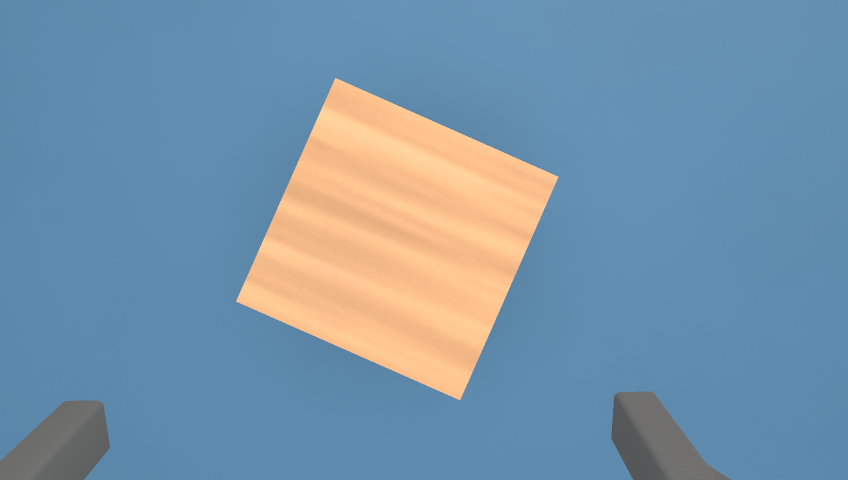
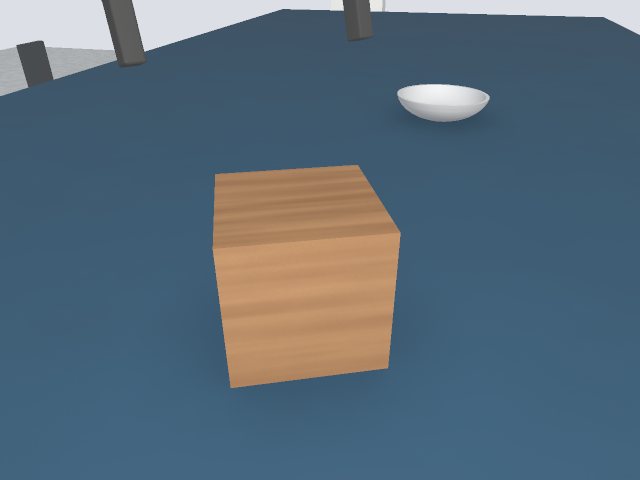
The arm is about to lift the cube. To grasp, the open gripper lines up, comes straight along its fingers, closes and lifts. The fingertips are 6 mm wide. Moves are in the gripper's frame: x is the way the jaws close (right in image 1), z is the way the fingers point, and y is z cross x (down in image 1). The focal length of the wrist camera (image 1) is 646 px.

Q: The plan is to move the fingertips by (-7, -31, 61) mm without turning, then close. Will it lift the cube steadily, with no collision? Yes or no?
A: No

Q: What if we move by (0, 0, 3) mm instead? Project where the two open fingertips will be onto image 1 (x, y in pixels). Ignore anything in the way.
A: (115, 413) and (603, 405)
